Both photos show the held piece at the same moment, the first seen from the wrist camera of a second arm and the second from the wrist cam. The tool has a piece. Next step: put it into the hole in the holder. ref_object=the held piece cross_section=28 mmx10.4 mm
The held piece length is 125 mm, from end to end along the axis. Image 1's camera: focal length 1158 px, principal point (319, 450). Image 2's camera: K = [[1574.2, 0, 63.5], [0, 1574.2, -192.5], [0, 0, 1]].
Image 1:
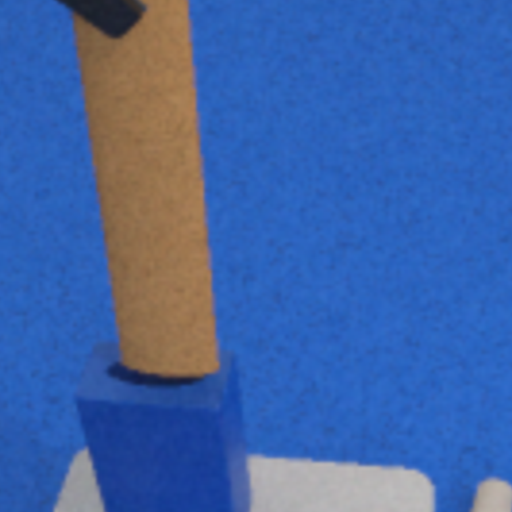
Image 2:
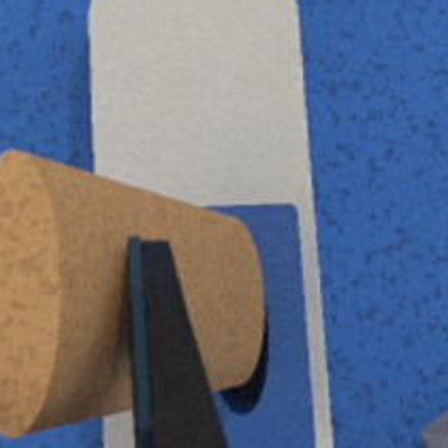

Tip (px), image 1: (170, 364)
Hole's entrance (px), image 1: (155, 372)
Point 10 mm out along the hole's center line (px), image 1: (150, 346)
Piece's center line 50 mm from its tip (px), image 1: (151, 199)
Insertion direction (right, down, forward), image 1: [0.03, 0.68, 0.73]
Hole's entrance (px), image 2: (237, 328)
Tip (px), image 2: (234, 299)
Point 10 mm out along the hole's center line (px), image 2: (236, 327)
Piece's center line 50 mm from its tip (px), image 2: (171, 297)
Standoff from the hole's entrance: 3.5 mm
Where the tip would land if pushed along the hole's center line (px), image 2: (234, 300)
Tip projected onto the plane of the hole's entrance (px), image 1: (171, 373)
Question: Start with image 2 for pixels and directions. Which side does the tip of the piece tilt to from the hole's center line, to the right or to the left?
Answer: Right
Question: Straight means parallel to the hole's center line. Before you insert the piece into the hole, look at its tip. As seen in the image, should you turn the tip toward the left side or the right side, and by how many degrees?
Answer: The left side, 9.9 degrees
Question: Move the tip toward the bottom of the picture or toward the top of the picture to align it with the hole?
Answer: Down
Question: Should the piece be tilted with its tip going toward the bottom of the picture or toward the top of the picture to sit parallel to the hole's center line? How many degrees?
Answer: Down, 0.9°
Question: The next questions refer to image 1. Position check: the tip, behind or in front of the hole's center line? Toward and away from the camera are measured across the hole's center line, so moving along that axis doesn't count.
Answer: In front
